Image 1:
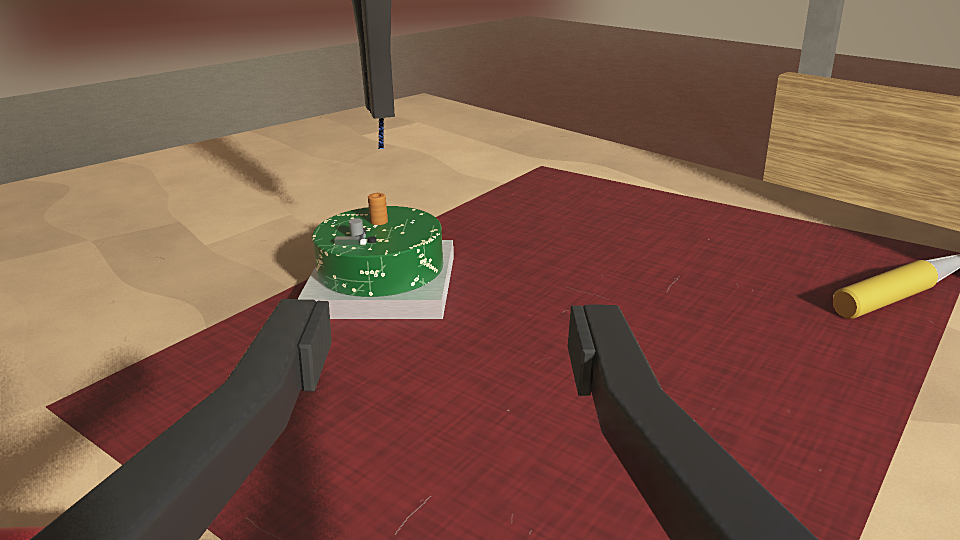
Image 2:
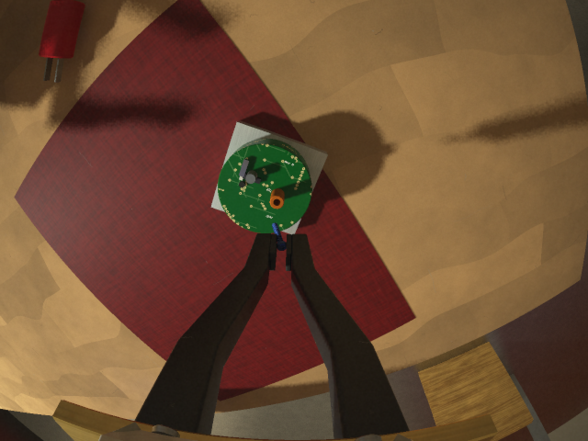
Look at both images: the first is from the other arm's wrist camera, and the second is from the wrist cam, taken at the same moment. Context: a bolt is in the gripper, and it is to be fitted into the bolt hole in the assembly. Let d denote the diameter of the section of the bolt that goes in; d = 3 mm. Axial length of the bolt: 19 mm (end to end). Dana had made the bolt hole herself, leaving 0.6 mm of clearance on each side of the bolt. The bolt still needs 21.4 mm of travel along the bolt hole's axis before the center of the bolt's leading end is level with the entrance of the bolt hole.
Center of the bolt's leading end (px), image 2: [274, 224]
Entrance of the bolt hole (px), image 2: [276, 202]
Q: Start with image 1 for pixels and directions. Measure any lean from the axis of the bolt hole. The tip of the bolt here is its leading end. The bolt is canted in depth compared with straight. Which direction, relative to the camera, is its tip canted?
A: Toward the camera
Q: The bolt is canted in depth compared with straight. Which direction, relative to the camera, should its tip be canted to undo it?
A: Away from the camera
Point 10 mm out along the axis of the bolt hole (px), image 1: [374, 174]
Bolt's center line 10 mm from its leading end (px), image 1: [381, 125]
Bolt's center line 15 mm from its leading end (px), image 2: [280, 242]
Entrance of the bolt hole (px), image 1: [376, 195]
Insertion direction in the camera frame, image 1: [0.03, 0.90, 0.44]
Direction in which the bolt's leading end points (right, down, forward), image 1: [-0.04, 0.98, 0.20]
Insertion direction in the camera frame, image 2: [0.00, -0.42, 0.91]
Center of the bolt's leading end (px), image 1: [381, 148]
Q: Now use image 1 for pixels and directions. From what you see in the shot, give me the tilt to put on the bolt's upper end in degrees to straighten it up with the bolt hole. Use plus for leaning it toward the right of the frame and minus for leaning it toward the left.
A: -6°
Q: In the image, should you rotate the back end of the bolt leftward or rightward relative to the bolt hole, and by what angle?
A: Leftward, 6°
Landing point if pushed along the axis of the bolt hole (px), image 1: [385, 194]
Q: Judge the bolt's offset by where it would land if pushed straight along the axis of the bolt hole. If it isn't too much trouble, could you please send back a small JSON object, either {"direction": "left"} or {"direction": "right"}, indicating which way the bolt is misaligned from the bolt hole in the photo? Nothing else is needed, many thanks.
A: {"direction": "right"}
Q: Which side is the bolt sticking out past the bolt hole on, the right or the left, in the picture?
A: right
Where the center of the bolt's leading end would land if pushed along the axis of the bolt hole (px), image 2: [276, 208]
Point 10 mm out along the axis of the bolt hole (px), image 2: [276, 209]
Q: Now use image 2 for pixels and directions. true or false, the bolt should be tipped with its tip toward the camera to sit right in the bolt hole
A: false
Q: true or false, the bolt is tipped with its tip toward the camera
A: true
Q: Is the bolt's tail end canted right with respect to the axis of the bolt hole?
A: Yes
